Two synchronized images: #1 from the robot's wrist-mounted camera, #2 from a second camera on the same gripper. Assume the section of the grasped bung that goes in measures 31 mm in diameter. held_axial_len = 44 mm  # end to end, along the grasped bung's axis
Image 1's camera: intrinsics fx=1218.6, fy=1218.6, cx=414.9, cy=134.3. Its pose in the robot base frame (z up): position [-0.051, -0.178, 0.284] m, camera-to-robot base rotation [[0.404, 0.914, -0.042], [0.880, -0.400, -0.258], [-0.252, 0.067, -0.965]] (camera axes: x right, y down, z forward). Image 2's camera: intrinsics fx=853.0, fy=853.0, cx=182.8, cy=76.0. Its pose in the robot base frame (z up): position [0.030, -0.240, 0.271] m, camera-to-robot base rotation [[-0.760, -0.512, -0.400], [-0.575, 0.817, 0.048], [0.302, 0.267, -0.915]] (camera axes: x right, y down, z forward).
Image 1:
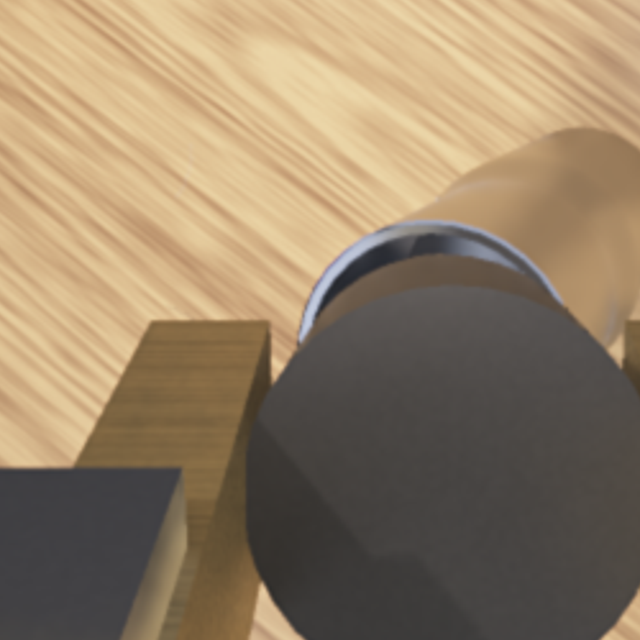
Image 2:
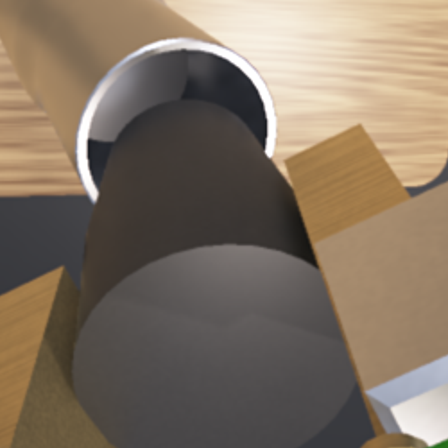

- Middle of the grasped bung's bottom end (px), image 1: (440, 360)
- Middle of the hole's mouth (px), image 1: (433, 365)
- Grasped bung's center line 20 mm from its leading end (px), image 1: (445, 408)
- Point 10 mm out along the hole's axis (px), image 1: (411, 388)
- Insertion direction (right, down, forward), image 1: [0.25, -0.07, 0.97]
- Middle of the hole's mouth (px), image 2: (180, 141)
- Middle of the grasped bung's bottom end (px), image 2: (184, 168)
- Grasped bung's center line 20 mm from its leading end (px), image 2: (197, 241)
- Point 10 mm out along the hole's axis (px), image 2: (199, 163)
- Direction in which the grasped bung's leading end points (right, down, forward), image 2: [-0.09, -0.41, 0.91]
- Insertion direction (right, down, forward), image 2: [-0.30, -0.27, 0.92]
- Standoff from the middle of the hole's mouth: 4.8 mm
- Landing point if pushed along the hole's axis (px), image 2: (175, 157)
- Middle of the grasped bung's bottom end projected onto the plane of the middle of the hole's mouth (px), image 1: (450, 350)
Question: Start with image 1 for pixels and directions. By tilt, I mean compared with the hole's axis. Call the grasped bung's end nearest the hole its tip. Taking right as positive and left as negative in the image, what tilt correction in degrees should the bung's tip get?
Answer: 14.6°
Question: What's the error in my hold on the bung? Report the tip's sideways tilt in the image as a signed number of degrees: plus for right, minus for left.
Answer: -14.6°
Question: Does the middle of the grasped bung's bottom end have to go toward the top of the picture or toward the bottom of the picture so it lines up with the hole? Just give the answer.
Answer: Down
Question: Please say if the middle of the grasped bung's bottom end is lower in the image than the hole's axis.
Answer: No
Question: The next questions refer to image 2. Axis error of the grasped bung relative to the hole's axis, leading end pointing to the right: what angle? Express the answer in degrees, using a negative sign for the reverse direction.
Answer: 12.3
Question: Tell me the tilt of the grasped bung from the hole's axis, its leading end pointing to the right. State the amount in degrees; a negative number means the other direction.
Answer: 12.3
